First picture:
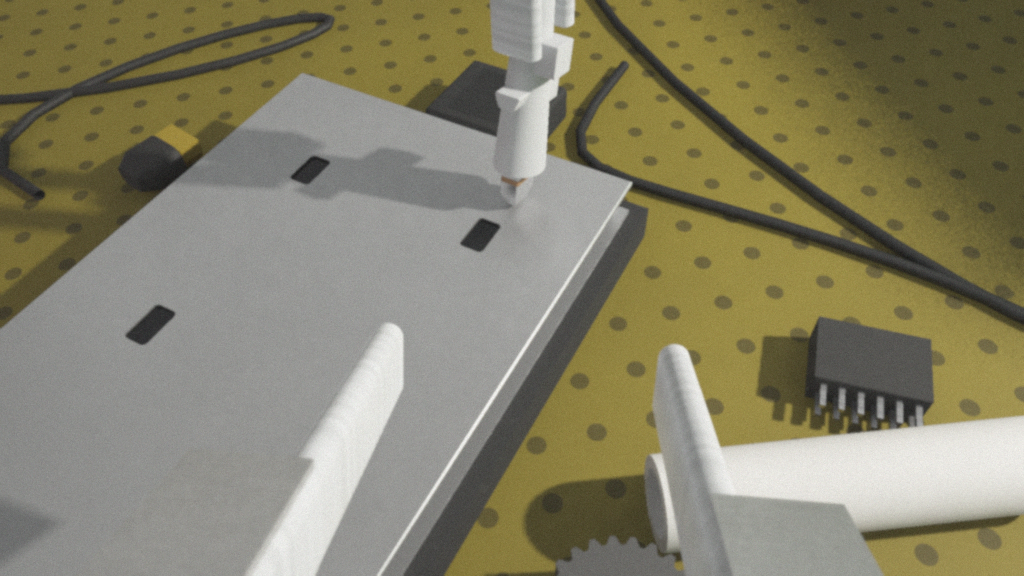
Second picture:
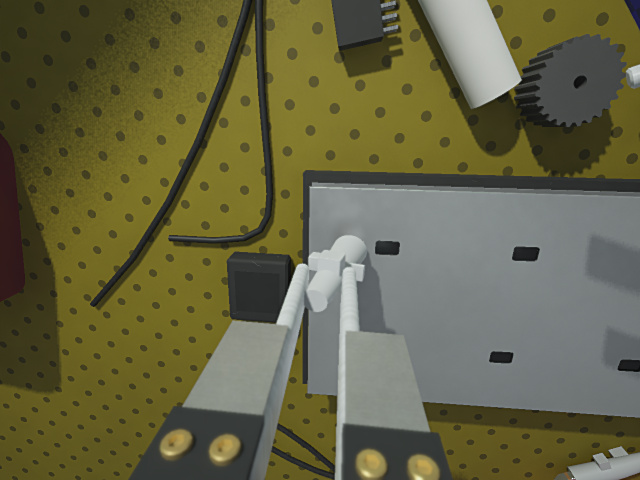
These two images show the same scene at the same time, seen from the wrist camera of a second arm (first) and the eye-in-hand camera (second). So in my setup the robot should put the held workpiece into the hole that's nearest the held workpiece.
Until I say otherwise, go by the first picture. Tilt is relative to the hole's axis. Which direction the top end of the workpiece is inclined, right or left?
It is inclined to the right.
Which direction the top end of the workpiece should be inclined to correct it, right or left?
It should be inclined to the left.
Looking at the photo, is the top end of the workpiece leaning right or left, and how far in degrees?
Right, 7.3°
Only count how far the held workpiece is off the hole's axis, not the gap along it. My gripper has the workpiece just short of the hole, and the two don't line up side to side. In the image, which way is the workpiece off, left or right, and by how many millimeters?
Right, 11.4 mm
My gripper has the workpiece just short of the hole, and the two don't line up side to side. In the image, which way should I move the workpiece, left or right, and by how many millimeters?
Left, 11.4 mm
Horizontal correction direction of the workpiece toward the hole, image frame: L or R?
L
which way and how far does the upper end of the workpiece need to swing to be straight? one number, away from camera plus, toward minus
-11.1°
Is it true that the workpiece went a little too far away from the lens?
Yes
